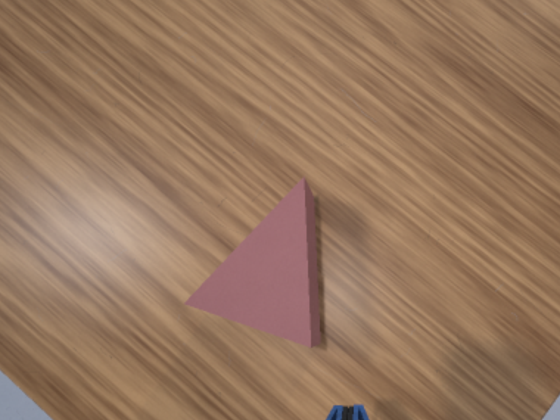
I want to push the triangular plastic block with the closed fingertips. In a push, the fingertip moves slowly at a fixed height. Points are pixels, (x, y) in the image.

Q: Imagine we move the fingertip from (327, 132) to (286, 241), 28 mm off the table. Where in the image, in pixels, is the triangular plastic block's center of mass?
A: (275, 277)

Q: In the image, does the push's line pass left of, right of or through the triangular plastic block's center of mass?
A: Through it

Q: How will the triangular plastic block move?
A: It slides along with almost no turn.
